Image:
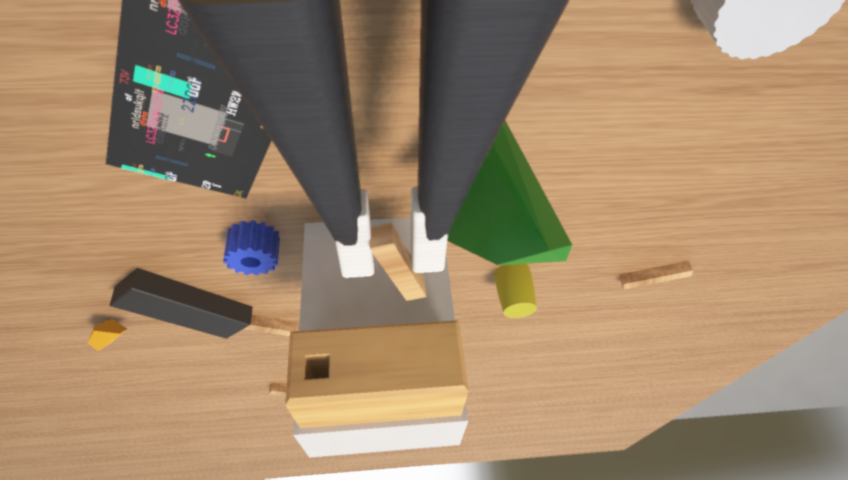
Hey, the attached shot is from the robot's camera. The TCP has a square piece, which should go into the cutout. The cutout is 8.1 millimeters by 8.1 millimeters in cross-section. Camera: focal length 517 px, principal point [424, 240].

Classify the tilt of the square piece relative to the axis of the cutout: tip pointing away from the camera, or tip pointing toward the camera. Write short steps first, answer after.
If it were straight, the square piece would be seen about 29° from end-on
It's seen about 27° from end-on
Its rear end leans 29 - 27 = 2° toward the camera, so its tip points away from the camera
So: away
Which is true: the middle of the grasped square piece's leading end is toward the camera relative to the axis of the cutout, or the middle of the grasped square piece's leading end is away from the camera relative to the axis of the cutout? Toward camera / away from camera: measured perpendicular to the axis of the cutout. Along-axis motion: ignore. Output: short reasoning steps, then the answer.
Tip at [415, 289], cutout at [317, 366]
Gap along the axis ≈ 10.1 mm
Pushed straight in, it lands at [415, 302]
Its miss has a component of 46.5 px away from the camera
Scale that way ≈ 2.61 px/mm
Offset = 46.5 / 2.61 = 17.8 mm
So: away
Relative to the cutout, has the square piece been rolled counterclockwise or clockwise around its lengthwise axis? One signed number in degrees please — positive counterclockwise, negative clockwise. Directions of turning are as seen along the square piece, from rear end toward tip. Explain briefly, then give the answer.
Across its tip, its midline runs from [405, 291] to [425, 287]
Matched to the cutout, that would run from [405, 291] to [425, 287]
So it's rolled about 0°
So: 0
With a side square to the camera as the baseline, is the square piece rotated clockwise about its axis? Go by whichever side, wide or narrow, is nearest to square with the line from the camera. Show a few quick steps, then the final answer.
Across its tip, its midline runs from [405, 291] to [425, 287]
Square to the camera, that would run from [406, 295] to [423, 283]
So it's rolled about 24° clockwise
So: yes
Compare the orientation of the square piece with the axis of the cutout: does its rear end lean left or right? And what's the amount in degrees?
left, 16°
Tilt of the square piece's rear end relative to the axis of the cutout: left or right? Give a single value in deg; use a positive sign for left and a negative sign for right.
16
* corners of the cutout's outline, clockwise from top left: [305, 356], [329, 354], [328, 377], [304, 379]
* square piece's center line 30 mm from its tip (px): [390, 250]
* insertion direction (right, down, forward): [-0.03, 0.56, 0.83]
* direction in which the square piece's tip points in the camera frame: [0.24, 0.47, 0.85]
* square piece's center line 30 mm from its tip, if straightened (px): [416, 241]
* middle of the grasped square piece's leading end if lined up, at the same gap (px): [312, 355]
